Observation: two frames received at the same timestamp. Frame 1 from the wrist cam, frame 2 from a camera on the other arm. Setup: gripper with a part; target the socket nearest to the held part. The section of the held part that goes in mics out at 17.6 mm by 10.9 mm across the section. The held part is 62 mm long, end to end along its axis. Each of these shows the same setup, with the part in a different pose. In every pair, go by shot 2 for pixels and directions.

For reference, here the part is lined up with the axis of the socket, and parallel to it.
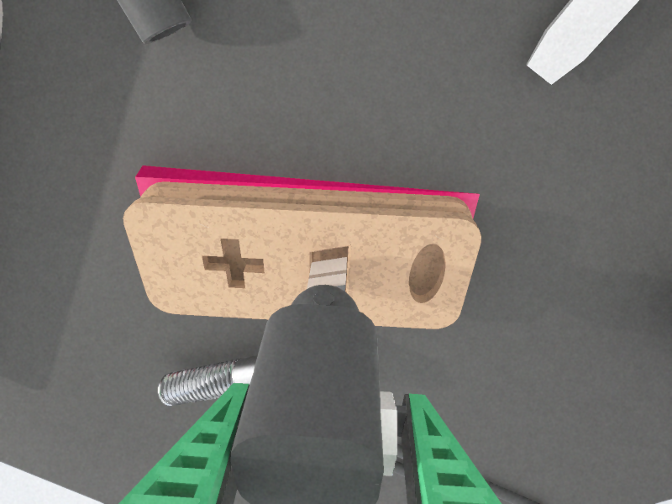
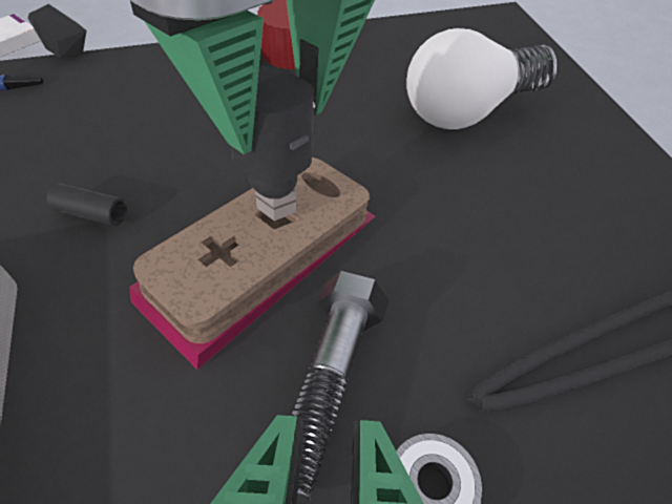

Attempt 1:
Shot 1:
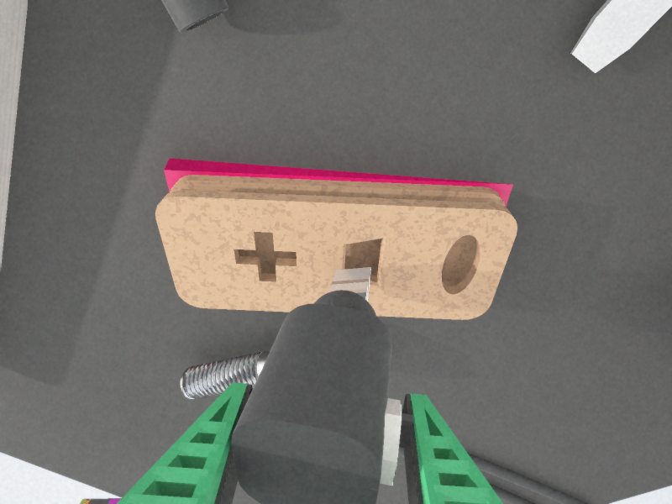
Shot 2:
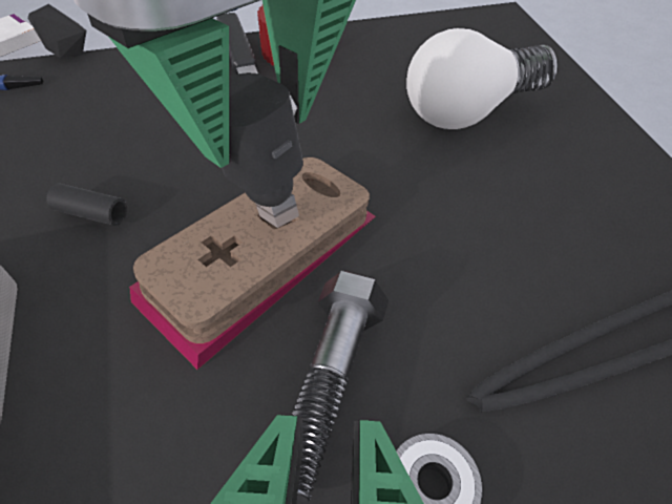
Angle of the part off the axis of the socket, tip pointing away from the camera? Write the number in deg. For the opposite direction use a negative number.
2
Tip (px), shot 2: [277, 215]
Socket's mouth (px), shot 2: [274, 215]

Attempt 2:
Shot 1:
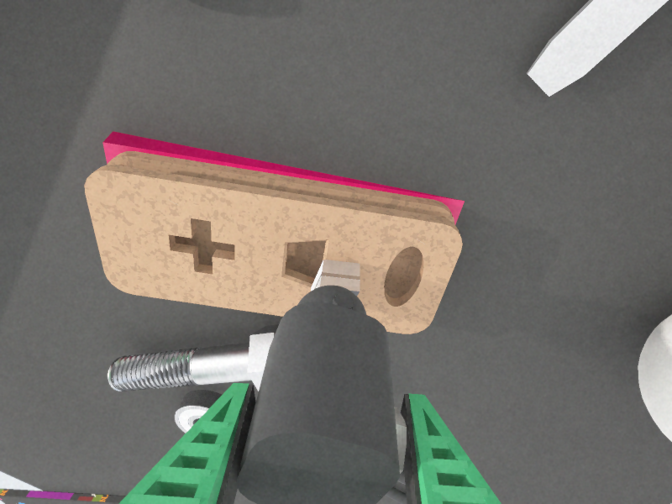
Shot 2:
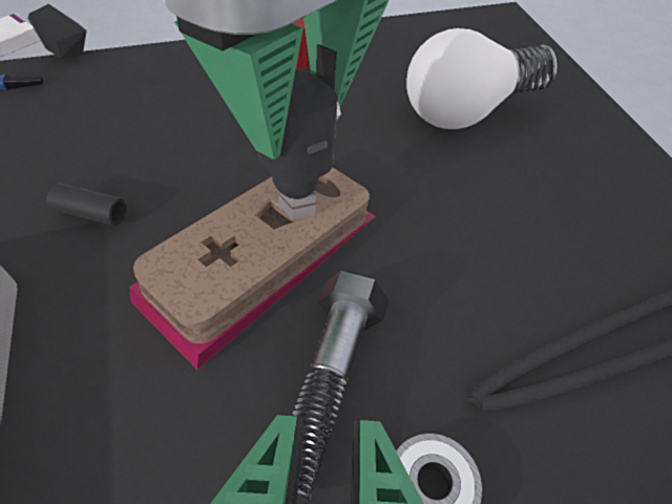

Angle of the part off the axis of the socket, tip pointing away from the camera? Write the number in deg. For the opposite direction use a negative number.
0
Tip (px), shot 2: [295, 208]
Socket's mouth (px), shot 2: [274, 215]

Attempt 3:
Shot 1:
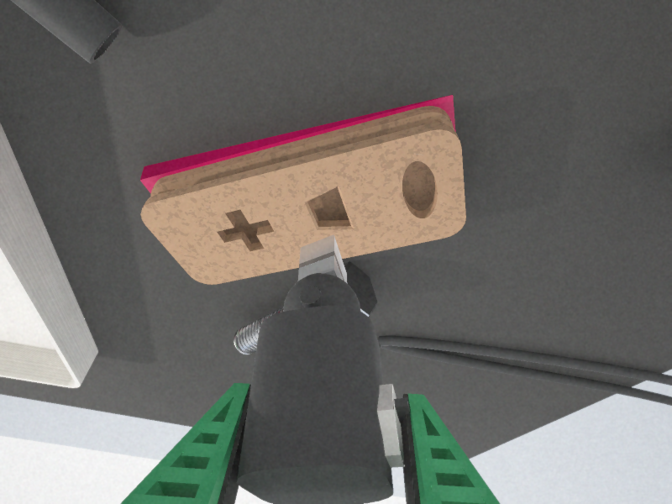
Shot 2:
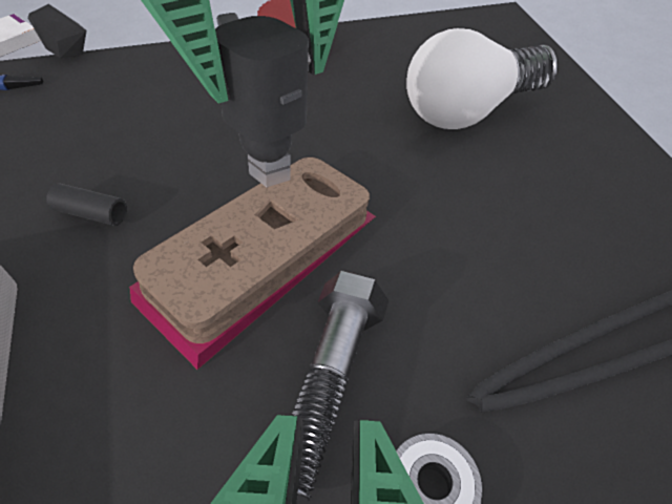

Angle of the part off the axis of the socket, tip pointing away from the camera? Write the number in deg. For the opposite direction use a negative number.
0
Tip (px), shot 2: [267, 175]
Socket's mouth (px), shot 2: [274, 215]

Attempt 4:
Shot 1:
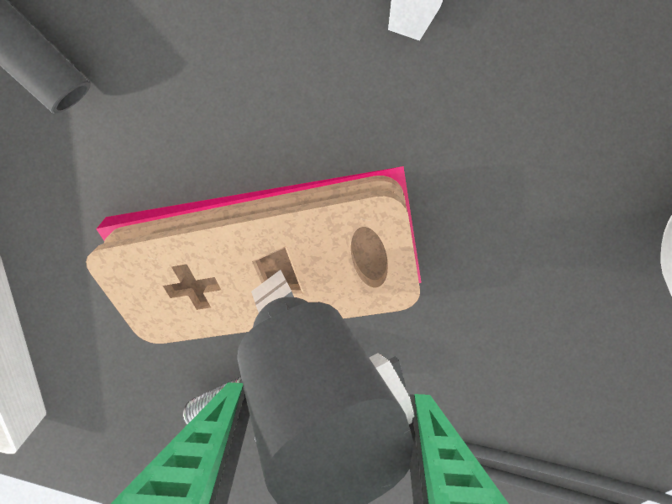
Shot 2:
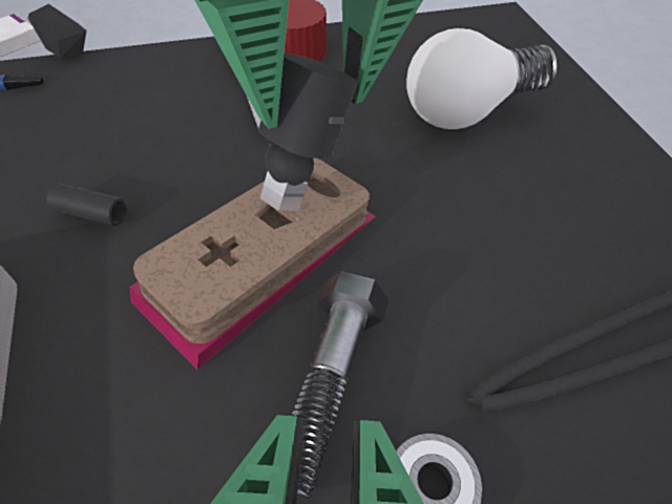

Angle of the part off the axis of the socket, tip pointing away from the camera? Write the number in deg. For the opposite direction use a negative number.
-18
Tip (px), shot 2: [277, 203]
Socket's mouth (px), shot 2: [274, 215]
